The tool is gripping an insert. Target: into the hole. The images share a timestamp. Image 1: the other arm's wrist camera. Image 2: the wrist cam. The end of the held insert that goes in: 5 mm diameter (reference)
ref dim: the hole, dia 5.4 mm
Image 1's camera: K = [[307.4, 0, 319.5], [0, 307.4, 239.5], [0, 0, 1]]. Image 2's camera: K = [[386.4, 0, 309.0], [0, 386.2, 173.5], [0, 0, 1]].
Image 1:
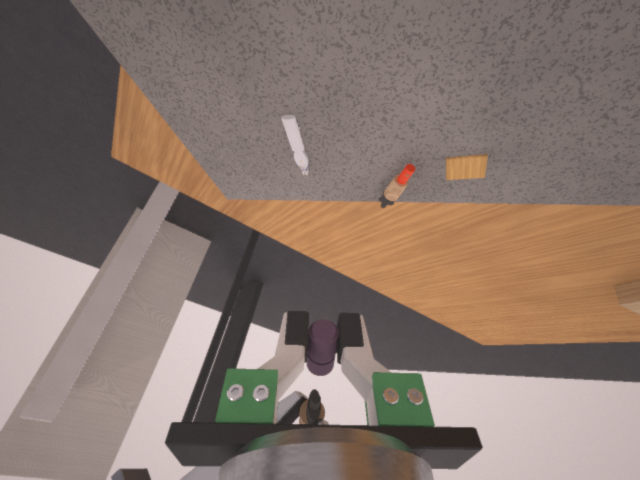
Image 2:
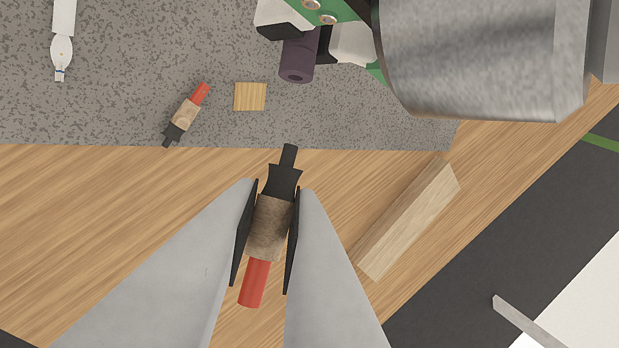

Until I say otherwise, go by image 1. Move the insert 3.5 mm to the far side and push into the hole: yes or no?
No. Swing the insert's back end 3° right and 6° to the near side, pivoting on its leading end. Then make that move, and push it straight in.
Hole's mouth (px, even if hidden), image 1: [320, 363]
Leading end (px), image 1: [315, 398]
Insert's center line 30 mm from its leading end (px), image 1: [310, 419]
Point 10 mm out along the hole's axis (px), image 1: [318, 375]
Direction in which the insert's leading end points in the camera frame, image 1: [0.10, -0.73, -0.67]
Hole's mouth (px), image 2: [295, 77]
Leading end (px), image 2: [291, 145]
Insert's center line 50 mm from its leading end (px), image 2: [252, 290]
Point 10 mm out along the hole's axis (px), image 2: [290, 105]
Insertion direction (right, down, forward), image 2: [0.15, -0.98, 0.11]
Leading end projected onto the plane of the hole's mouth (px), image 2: [302, 76]
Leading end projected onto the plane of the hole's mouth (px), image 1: [319, 370]
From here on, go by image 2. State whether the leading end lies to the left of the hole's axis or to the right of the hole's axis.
Right
